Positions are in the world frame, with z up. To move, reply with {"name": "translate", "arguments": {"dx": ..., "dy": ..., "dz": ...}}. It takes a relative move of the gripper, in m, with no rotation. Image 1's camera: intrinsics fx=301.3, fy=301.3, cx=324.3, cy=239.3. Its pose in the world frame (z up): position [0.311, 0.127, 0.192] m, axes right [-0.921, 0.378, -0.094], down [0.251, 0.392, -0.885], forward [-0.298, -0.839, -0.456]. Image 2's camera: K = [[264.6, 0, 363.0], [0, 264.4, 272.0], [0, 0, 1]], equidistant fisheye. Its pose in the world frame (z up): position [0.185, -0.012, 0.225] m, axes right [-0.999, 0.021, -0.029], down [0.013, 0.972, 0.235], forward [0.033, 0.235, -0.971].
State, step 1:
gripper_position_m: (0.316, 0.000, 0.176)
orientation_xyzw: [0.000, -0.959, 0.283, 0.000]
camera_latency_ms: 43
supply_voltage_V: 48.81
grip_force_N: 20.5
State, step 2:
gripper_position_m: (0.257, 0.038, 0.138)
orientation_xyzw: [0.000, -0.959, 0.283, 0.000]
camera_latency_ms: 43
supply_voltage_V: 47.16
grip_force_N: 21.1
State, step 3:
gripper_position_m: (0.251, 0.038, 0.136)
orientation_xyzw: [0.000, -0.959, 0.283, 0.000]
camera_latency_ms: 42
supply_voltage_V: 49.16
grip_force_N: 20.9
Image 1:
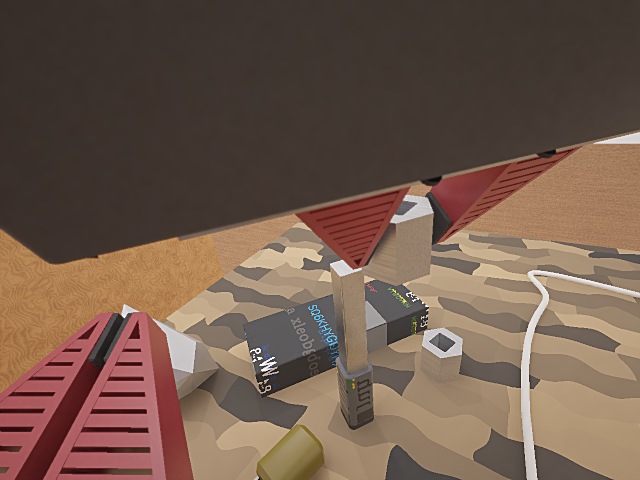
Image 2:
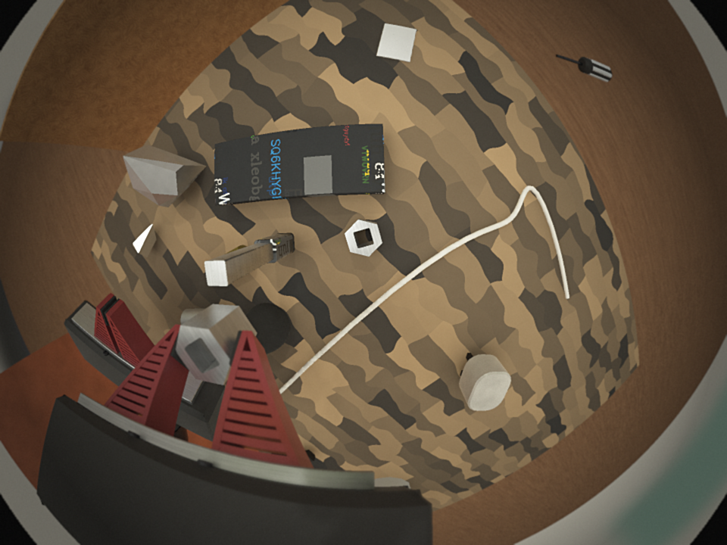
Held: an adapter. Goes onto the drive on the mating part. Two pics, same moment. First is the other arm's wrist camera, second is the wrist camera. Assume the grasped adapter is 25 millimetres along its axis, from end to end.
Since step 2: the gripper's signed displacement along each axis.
(-0.006, 0.000, -0.002)

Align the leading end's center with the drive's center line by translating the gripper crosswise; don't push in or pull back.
{"name": "translate", "arguments": {"dx": 0.010, "dy": -0.025, "dz": 0.000}}

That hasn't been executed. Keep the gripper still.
{"name": "translate", "arguments": {"dx": 0.000, "dy": 0.000, "dz": 0.000}}
